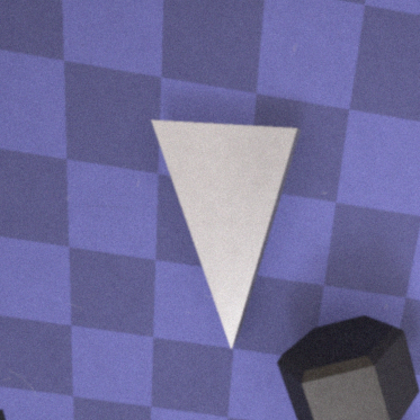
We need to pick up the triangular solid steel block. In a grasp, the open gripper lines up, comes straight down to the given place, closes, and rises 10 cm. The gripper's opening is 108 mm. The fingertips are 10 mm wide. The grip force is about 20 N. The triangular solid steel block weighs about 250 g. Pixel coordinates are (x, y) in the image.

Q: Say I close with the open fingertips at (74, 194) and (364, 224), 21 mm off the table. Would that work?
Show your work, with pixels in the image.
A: Way in: clear.
Between the pads: nothing. They close 8 mm short of it.
Answer: No.
